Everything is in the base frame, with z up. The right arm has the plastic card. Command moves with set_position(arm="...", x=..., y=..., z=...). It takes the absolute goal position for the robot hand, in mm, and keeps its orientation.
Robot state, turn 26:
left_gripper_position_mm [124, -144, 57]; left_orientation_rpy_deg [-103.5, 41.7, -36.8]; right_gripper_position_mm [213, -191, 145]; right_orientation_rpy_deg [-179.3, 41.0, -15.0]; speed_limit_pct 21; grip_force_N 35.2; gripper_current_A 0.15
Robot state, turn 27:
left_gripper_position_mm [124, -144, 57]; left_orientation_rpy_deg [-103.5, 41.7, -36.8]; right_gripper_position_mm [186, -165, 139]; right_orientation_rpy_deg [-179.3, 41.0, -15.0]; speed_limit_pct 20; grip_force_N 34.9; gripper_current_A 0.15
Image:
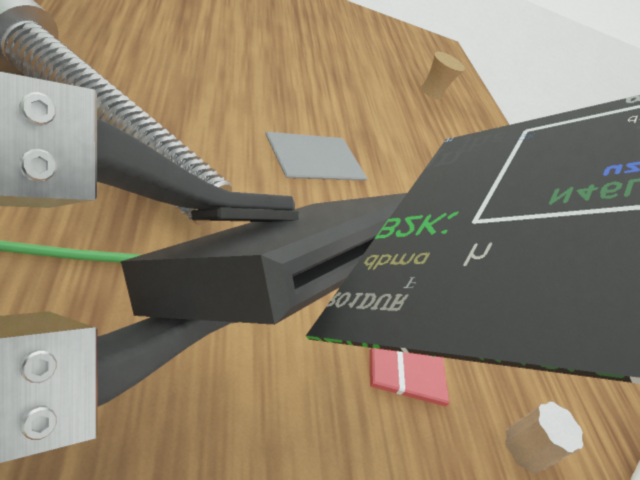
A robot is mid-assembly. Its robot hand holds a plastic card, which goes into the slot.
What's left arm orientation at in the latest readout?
[-103.5, 41.7, -36.8]
